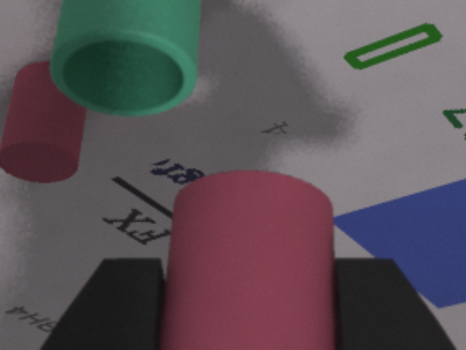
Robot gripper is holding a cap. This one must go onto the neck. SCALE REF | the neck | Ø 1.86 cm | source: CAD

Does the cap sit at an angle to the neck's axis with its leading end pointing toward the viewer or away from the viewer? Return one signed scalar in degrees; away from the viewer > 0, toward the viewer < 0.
-1.7

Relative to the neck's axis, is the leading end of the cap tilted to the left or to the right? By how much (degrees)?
2.2° right

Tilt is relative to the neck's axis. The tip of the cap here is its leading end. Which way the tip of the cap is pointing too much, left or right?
It points too much to the right.

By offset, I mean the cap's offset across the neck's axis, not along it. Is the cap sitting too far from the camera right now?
Yes
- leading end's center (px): [253, 207]
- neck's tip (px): [123, 77]
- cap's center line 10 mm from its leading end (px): [250, 279]
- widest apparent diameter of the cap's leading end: 159 px
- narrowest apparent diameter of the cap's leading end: 72 px
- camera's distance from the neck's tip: 11.1 cm
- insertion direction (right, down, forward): [0.00, -0.73, 0.68]
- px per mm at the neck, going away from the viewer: 4.7
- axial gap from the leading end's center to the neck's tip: 0.007 m
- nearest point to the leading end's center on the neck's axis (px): [117, 124]
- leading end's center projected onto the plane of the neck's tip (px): [253, 163]
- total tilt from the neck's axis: 2.8°
